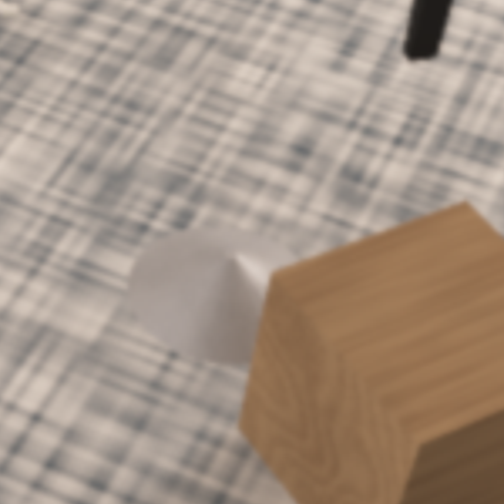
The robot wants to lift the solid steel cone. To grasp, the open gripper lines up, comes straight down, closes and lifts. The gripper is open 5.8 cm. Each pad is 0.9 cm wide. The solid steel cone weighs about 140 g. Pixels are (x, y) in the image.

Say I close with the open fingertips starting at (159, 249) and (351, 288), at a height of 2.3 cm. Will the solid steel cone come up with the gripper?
No
